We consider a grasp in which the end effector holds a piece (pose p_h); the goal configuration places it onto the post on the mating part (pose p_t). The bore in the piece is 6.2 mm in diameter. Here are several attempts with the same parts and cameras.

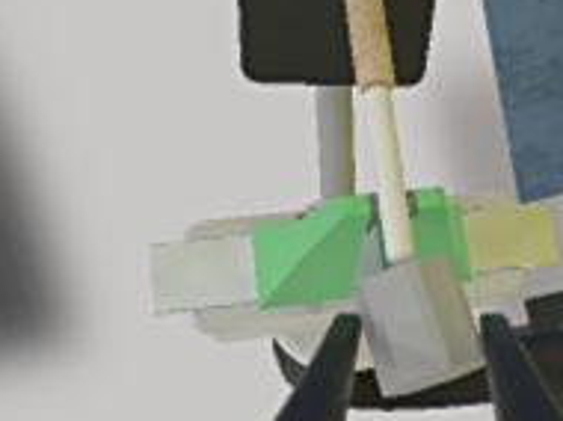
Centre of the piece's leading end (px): (404, 276)

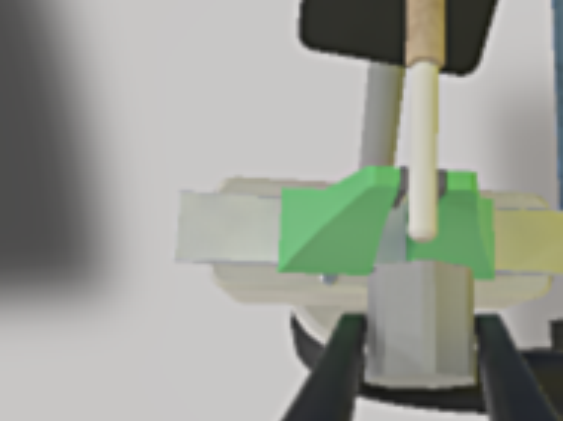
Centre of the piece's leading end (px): (421, 274)

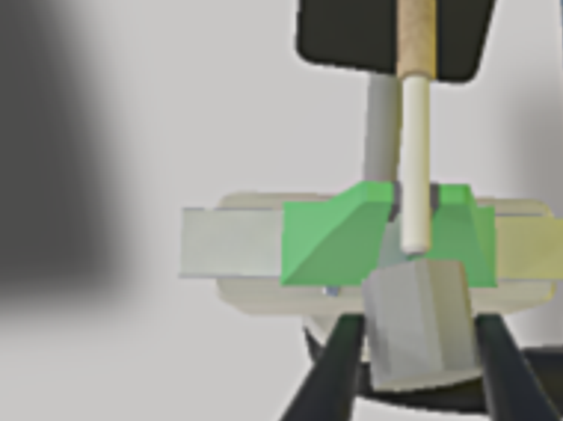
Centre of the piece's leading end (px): (414, 274)

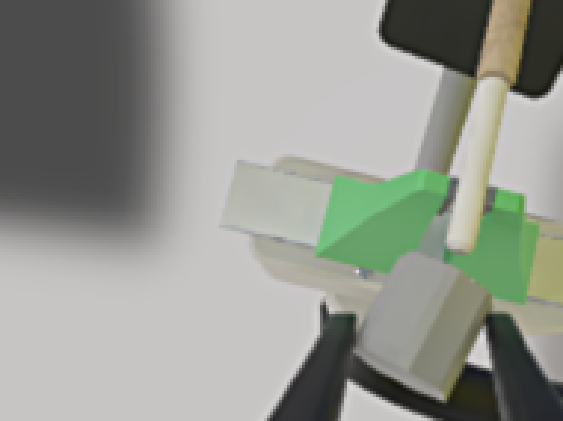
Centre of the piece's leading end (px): (447, 279)

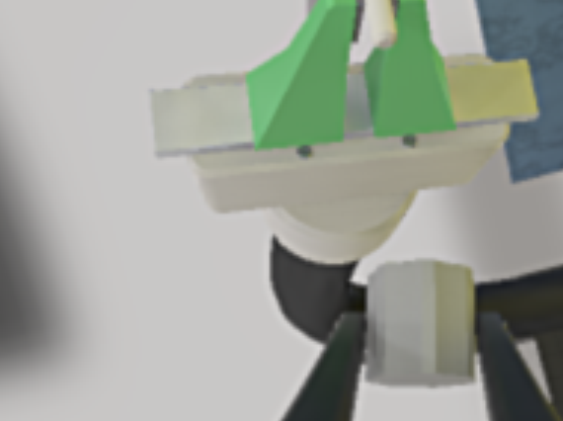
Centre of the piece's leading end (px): (421, 274)
